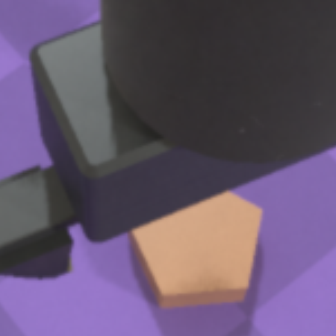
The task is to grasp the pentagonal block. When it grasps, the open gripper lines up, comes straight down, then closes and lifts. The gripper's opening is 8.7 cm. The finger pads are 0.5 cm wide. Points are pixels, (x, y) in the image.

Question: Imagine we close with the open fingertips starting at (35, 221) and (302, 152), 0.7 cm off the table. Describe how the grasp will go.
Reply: It slips out as the fingers close.
